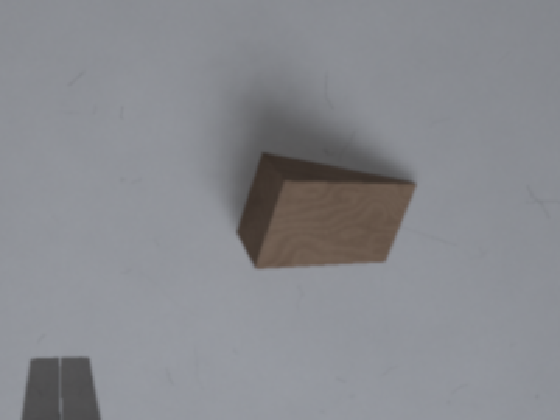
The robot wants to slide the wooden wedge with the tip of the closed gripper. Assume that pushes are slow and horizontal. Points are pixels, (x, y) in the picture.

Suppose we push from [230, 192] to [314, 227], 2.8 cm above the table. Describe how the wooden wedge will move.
It slides along with almost no turn.

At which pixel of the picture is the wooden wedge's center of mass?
[311, 214]
